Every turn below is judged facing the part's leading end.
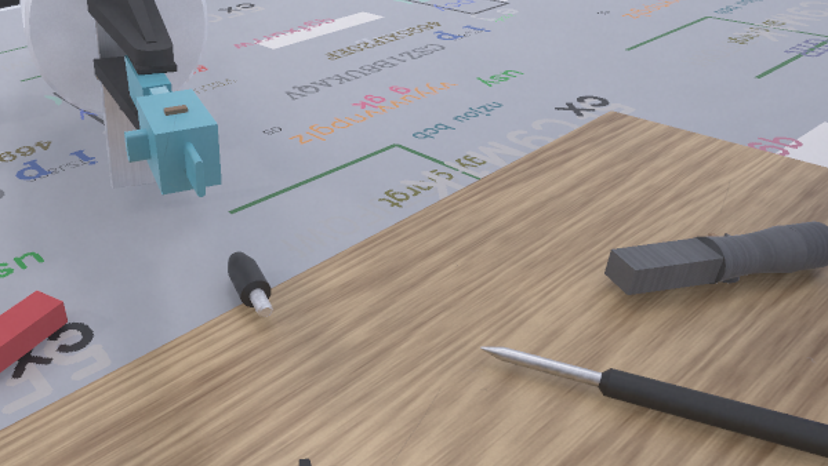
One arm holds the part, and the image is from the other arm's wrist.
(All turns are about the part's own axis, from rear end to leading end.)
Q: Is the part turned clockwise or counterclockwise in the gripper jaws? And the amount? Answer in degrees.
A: counterclockwise, 3°
